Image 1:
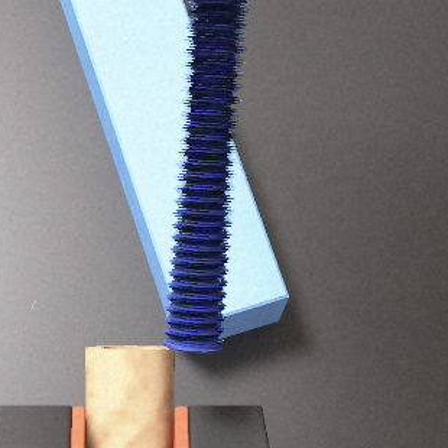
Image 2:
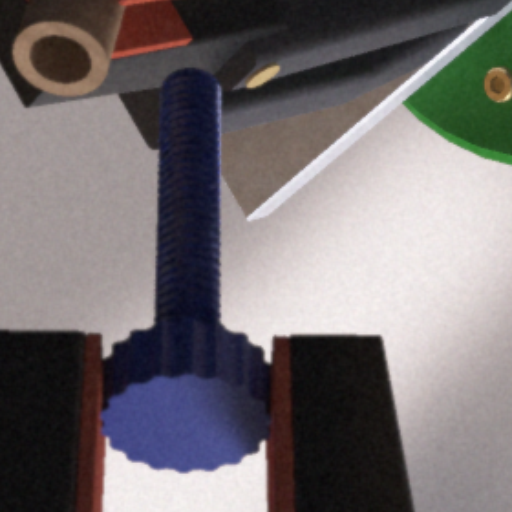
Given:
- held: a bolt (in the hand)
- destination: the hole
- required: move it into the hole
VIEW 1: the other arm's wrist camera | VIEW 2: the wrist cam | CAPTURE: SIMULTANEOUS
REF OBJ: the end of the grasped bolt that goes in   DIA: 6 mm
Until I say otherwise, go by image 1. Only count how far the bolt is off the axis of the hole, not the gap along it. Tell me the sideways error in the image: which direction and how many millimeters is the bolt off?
Right, 6.4 mm
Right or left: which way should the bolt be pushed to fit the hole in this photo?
It should be pushed to the left.
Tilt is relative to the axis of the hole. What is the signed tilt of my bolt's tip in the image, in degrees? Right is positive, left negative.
-4°
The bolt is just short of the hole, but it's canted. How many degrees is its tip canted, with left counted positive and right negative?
+4°
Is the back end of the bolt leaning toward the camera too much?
Yes
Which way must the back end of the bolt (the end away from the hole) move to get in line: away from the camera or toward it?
Away from the camera
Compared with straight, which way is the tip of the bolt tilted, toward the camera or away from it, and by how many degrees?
Away from the camera, 7°
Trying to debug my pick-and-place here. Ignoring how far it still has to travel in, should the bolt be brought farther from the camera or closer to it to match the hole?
Farther
